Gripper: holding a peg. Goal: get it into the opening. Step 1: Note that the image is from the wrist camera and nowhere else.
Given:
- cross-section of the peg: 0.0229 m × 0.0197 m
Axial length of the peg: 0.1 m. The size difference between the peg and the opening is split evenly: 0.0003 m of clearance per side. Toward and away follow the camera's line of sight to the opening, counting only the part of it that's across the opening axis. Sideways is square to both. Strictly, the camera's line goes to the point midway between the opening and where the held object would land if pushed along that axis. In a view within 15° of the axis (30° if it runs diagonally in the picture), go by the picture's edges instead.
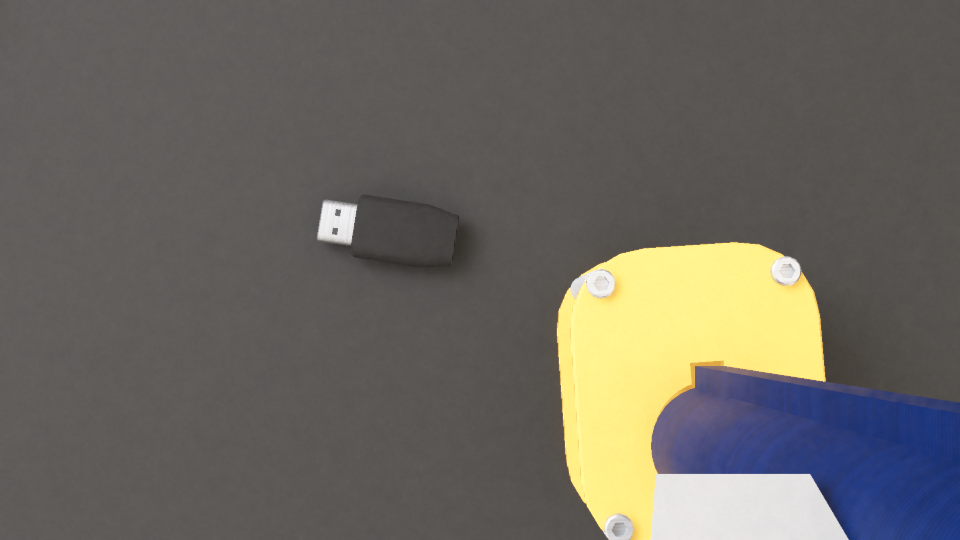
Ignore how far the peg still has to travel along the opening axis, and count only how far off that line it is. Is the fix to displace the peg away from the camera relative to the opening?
Yes
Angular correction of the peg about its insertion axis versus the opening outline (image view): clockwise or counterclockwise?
counterclockwise
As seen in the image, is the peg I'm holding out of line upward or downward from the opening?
downward
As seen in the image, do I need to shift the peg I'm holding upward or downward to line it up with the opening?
upward
